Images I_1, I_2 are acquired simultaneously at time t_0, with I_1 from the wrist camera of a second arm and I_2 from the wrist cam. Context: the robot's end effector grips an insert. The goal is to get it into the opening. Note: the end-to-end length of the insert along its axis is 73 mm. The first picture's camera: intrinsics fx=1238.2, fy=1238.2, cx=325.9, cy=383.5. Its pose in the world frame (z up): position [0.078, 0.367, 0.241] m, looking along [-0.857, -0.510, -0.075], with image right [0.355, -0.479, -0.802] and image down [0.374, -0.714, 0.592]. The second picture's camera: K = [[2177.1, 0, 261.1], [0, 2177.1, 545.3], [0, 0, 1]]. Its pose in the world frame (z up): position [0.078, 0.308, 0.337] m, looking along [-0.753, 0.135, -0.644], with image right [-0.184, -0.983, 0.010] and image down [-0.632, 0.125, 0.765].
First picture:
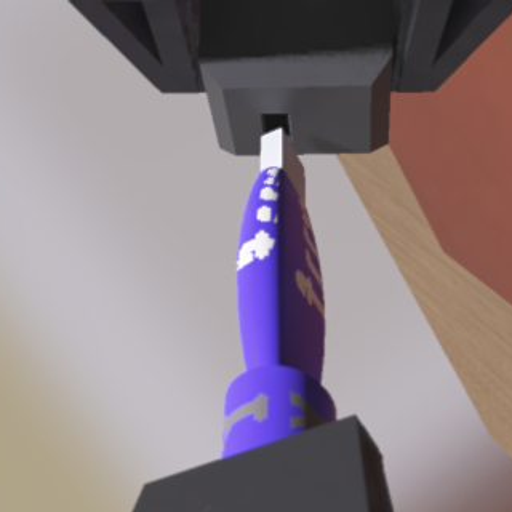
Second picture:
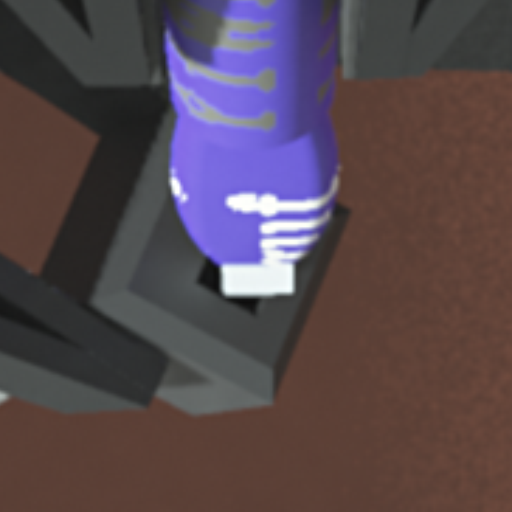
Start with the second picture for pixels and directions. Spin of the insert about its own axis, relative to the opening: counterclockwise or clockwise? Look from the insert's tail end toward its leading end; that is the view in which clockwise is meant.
Counterclockwise

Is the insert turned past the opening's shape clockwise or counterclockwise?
counterclockwise

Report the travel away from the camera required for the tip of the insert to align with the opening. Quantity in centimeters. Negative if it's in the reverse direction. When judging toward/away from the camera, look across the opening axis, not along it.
-0.11

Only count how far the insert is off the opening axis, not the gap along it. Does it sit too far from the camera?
Yes.

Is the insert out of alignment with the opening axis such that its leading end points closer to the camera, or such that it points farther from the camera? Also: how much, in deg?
22 degrees farther

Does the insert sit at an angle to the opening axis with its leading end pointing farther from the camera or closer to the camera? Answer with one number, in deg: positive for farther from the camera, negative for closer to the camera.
22

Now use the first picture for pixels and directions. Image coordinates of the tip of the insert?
(283, 151)

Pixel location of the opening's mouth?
(276, 128)

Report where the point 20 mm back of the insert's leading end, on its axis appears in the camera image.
(282, 298)

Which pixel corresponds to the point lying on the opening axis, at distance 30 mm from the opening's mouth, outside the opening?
(276, 457)

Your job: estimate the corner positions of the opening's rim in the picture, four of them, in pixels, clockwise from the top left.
(262, 114), (287, 114), (290, 141), (266, 141)

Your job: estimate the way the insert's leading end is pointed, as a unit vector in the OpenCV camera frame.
[-0.02, -0.71, 0.71]

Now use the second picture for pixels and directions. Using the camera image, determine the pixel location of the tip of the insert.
(257, 281)

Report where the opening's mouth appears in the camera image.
(233, 284)

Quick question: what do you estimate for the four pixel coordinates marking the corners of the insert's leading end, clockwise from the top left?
(224, 268), (291, 267), (291, 293), (224, 295)

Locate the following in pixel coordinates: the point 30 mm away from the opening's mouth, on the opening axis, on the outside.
(448, 228)

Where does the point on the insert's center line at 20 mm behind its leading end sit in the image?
(255, 171)

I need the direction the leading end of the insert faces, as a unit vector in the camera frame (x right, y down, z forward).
[0.01, 0.22, 0.97]

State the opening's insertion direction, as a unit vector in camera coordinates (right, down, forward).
[-0.44, 0.00, 0.90]

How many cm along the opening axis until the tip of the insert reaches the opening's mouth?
0.18 cm

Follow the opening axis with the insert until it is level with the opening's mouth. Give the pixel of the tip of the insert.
(246, 284)

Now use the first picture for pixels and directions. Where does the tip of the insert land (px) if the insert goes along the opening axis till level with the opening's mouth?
(283, 133)

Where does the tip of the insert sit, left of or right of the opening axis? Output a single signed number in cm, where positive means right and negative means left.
0.06

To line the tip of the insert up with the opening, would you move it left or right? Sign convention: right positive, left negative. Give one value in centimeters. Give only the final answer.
-0.06
